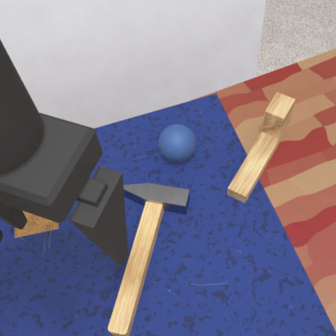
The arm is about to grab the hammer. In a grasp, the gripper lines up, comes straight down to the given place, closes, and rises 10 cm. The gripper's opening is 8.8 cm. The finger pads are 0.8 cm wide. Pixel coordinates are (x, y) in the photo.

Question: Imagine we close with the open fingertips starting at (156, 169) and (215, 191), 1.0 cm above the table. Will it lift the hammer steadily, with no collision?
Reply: No
